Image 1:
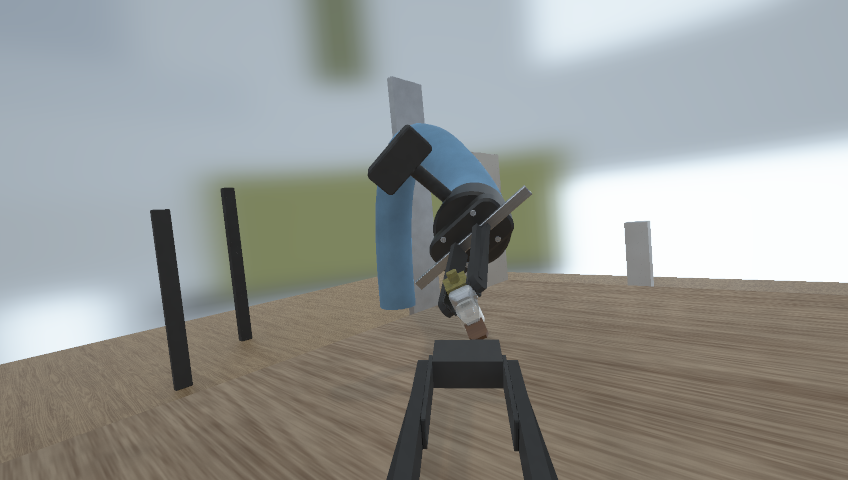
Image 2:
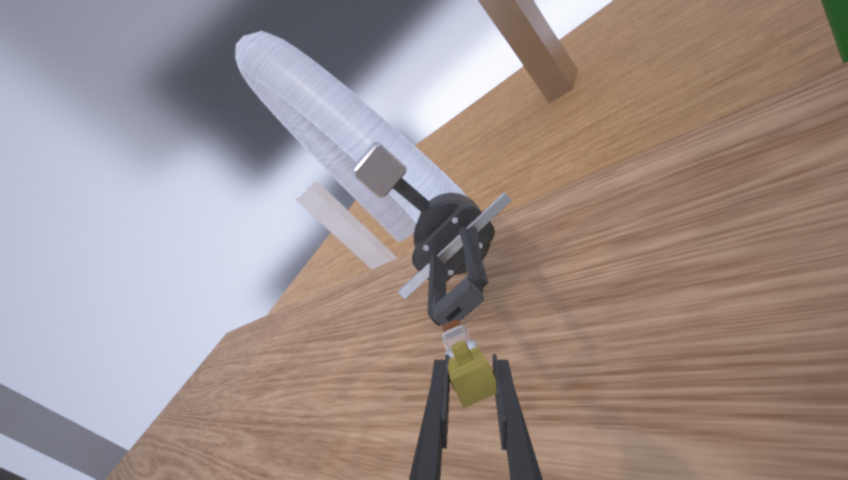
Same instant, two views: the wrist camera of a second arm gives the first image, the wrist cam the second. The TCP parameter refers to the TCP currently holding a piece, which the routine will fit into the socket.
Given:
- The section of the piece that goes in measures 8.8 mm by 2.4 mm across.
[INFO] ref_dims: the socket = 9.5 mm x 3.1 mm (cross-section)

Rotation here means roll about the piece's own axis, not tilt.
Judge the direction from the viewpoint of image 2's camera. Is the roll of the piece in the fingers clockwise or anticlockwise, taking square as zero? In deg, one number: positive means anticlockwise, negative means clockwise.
21
